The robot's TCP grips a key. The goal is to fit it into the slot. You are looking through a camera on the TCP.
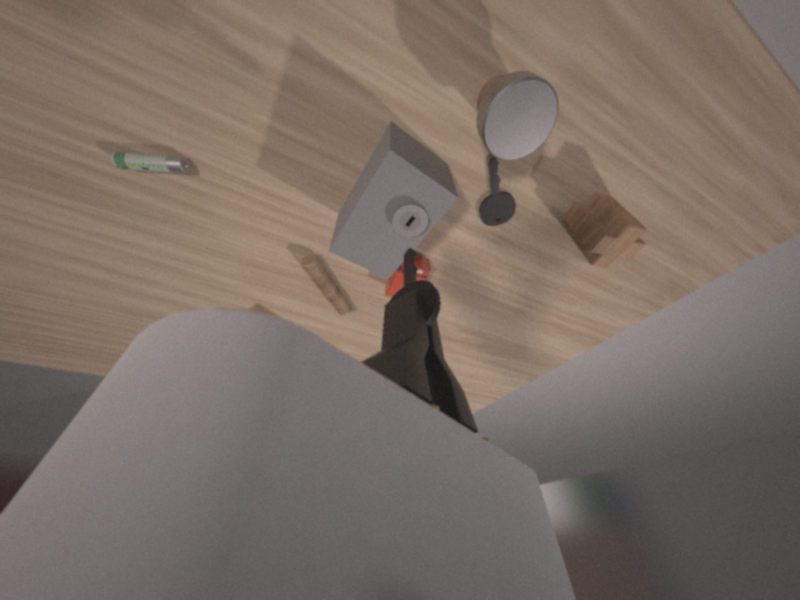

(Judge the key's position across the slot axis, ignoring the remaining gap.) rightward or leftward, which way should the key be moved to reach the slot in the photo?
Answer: rightward
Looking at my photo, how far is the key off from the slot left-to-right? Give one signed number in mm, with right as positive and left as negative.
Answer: -1 mm
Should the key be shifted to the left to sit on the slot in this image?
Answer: No
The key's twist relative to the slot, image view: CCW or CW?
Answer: CW
